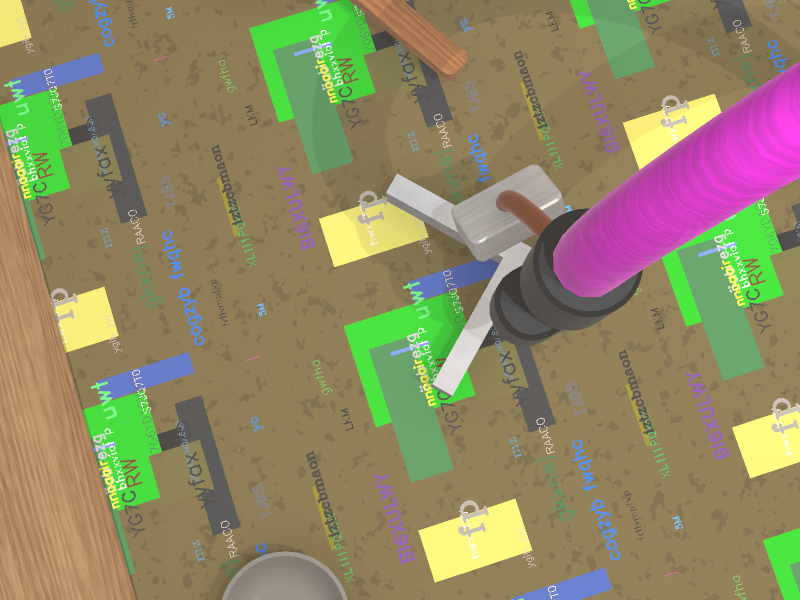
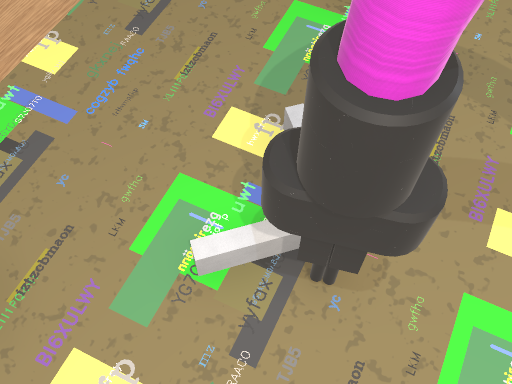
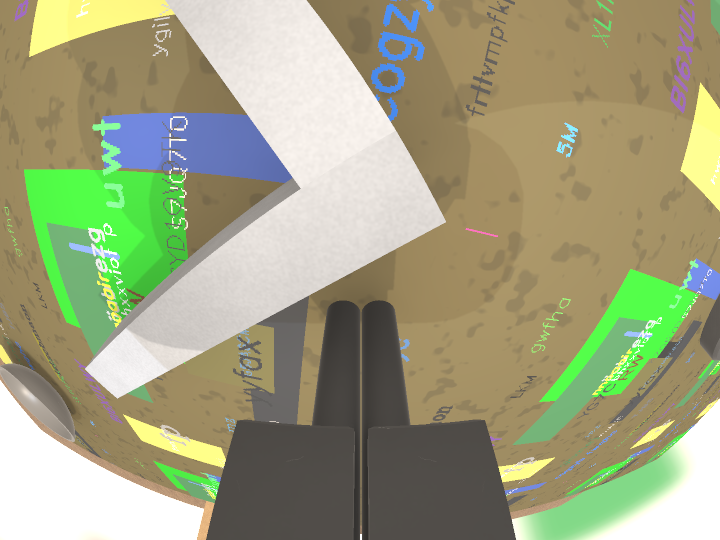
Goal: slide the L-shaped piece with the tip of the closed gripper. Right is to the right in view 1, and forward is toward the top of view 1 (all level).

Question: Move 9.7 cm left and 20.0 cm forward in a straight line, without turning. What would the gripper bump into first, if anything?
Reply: The L-shaped piece
